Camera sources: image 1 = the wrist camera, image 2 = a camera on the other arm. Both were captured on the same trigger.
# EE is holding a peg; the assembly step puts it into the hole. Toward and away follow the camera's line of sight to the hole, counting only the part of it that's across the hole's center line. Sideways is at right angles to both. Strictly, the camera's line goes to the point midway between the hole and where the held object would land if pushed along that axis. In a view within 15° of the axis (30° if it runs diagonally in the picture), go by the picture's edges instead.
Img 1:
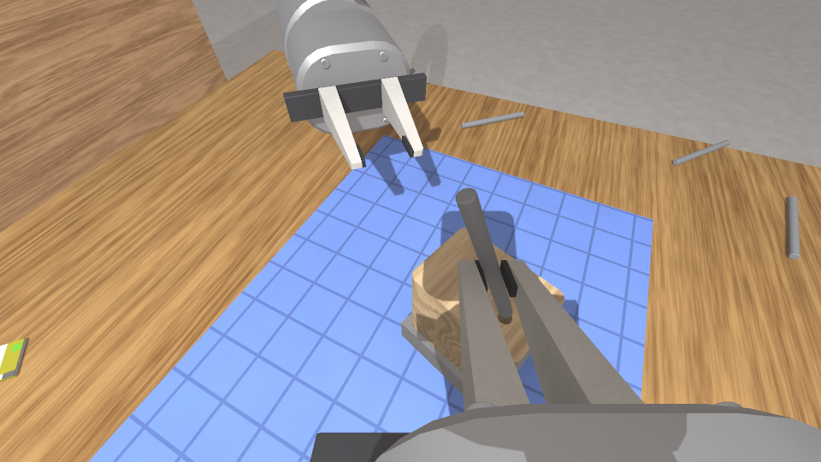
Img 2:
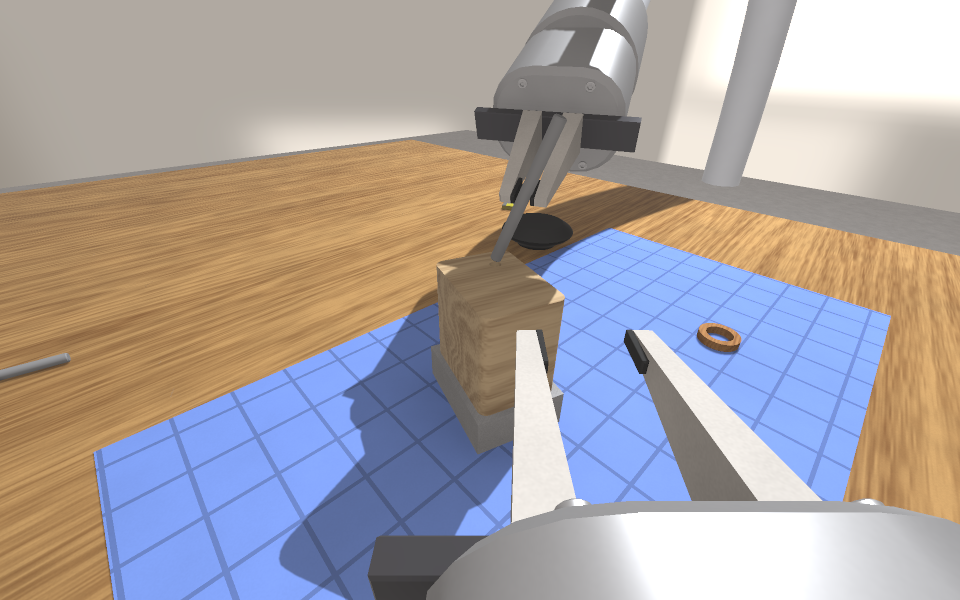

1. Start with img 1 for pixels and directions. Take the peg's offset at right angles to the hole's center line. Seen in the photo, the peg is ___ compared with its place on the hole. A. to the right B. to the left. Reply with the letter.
B
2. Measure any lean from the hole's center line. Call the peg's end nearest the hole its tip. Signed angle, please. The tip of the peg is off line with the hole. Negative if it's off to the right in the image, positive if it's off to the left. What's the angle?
-18°
